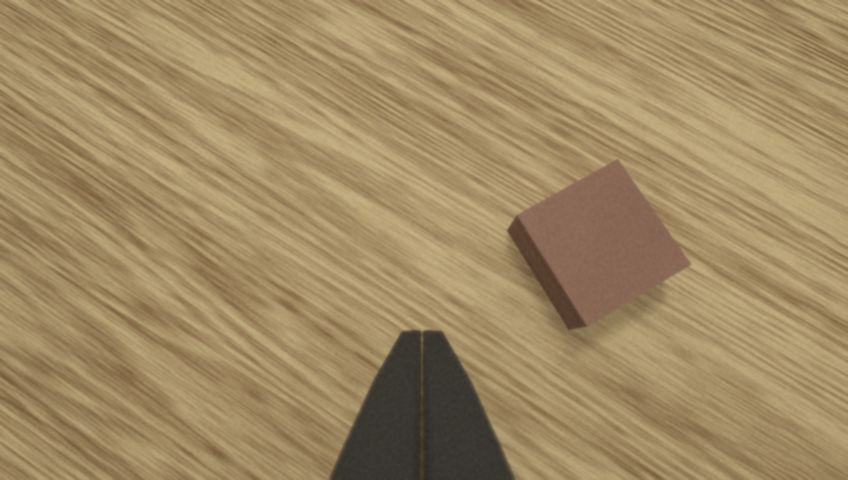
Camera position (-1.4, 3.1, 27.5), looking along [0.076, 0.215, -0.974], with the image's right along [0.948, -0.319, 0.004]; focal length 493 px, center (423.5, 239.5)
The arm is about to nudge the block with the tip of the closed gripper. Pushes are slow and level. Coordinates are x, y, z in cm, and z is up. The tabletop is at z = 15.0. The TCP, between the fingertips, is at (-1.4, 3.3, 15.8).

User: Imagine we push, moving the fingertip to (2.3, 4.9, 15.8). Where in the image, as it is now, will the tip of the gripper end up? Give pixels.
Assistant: (544, 233)

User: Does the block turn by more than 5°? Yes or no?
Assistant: Yes
